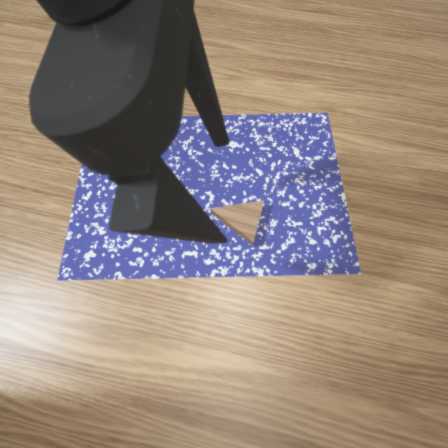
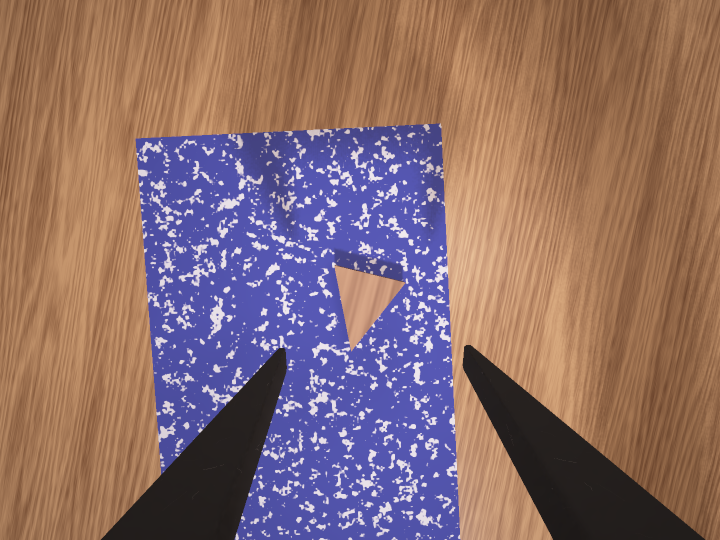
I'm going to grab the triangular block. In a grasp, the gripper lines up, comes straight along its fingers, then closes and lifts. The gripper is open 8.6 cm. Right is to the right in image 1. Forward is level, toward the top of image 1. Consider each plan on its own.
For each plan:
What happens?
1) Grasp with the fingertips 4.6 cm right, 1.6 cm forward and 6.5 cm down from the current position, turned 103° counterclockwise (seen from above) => A finger hits the triangular block on the way in.
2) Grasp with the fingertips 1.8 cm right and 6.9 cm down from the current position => It's held firmly, and lifts cleanly.
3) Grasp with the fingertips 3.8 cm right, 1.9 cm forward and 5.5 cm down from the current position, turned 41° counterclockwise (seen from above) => The fingers miss it, and close on air.
